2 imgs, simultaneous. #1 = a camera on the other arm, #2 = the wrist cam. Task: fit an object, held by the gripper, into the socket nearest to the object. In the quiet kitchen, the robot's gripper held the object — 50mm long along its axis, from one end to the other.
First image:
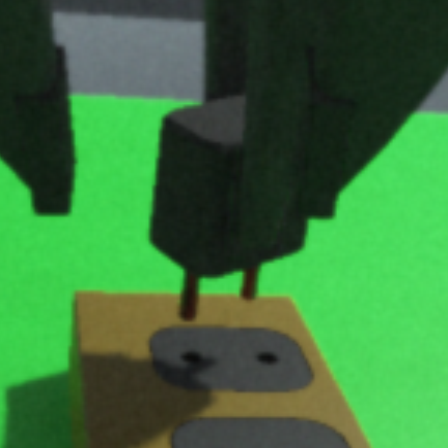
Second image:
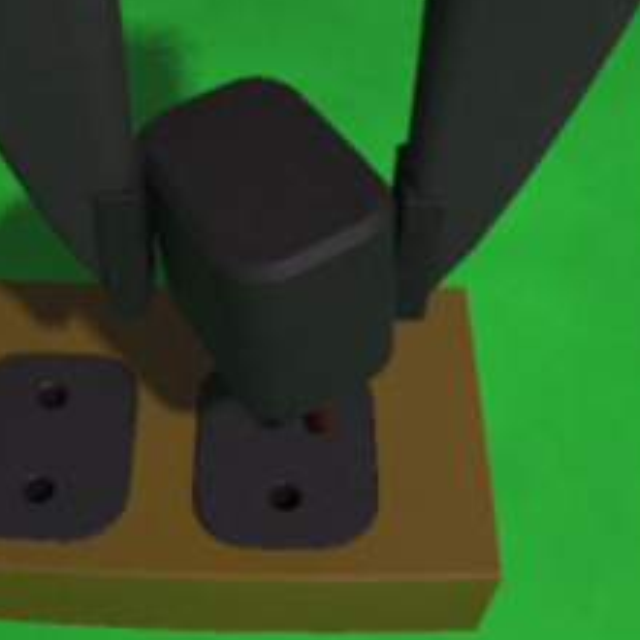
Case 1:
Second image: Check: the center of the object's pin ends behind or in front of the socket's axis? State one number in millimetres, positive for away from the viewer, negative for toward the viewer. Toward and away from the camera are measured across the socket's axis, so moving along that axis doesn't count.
4.3
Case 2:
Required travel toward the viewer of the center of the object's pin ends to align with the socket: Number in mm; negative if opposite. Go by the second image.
4.3
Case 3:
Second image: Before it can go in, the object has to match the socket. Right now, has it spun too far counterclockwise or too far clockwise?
counterclockwise
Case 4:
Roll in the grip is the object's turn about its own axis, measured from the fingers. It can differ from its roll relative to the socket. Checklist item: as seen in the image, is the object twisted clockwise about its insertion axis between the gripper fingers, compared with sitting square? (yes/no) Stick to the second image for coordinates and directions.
No
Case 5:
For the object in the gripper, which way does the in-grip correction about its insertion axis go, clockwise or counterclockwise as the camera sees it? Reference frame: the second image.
clockwise
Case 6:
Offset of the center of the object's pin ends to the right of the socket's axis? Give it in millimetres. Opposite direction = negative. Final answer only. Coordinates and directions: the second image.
-0.2
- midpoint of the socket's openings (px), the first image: [229, 357]
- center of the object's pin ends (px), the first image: [218, 307]
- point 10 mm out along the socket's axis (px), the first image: [233, 320]
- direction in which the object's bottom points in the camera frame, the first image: [-0.10, 0.92, 0.38]
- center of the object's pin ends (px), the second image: [287, 382]
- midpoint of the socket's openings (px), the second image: [285, 447]
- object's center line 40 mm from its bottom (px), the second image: [264, 213]
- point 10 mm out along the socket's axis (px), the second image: [286, 416]
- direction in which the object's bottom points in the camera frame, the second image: [0.11, 0.68, 0.72]
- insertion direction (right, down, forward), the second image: [0.01, 0.69, 0.73]
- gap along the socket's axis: 13.5 mm
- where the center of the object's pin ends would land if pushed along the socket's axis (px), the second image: [285, 426]
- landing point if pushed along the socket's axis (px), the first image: [212, 357]
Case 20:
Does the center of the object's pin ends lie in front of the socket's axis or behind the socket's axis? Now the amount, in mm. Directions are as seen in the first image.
in front, 1.0 mm
